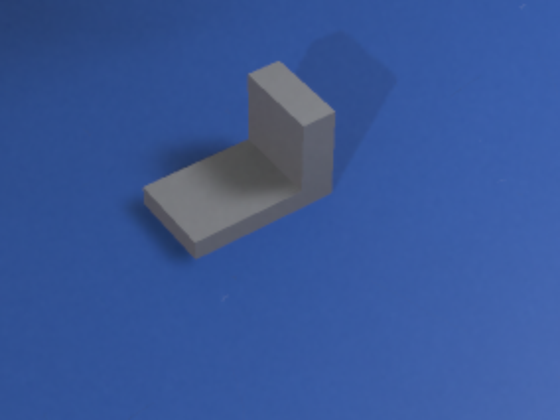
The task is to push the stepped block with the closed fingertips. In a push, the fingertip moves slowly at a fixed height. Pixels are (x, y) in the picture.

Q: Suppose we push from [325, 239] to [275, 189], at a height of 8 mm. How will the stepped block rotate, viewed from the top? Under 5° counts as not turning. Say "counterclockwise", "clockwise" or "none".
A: none
